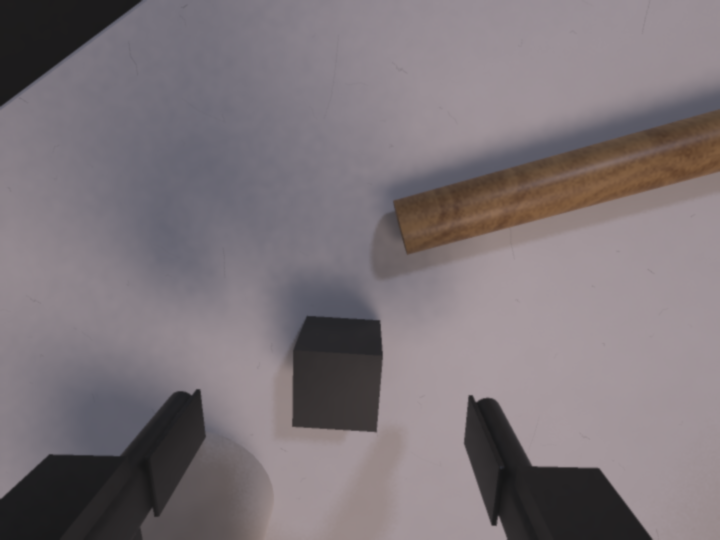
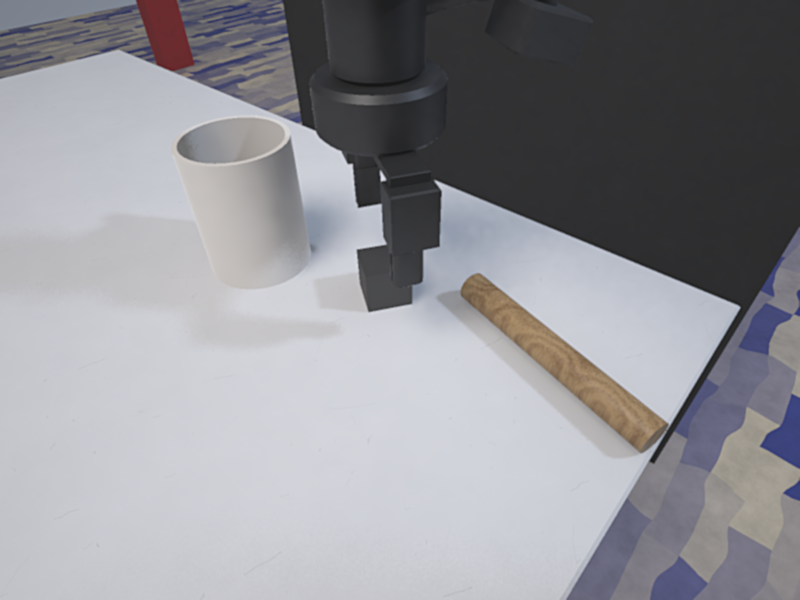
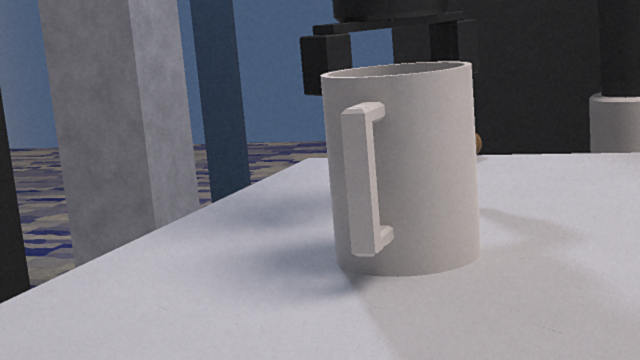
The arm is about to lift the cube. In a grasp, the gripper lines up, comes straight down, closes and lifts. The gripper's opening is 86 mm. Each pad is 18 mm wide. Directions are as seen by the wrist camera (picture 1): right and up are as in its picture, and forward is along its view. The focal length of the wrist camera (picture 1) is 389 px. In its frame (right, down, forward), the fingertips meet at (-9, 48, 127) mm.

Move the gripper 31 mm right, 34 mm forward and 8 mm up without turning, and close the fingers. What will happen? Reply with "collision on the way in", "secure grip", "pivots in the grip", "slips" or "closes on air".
collision on the way in

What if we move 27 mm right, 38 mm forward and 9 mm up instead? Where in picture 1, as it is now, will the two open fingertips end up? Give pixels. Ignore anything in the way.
(301, 358) and (504, 362)

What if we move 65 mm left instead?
(7, 413) and (266, 419)

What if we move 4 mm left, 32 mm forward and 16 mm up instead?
(225, 345) and (434, 349)

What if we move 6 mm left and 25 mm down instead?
(184, 488) and (446, 495)

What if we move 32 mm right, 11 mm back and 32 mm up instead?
(293, 319) and (582, 324)

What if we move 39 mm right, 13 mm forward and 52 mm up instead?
(325, 255) and (563, 259)
